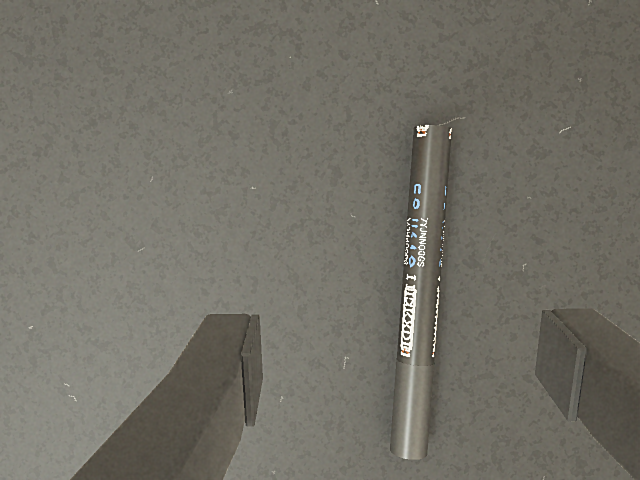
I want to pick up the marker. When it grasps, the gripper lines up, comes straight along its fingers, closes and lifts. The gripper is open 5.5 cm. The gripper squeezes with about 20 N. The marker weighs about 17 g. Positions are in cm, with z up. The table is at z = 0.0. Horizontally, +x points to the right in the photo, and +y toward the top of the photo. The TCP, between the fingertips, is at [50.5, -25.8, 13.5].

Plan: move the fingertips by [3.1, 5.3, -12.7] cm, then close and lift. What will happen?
It's held firmly, and lifts cleanly.

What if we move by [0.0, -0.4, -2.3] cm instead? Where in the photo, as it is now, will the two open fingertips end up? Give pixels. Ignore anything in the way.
[271, 339] and [500, 336]

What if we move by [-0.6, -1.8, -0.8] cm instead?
[235, 420] and [491, 416]

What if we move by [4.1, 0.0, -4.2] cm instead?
[428, 311] and [628, 308]

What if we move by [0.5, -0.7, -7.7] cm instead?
[300, 312] and [462, 310]

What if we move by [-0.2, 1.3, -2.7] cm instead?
[266, 269] and [488, 265]

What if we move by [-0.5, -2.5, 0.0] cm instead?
[237, 472] and [510, 467]

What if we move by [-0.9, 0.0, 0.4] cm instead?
[214, 351] and [500, 346]
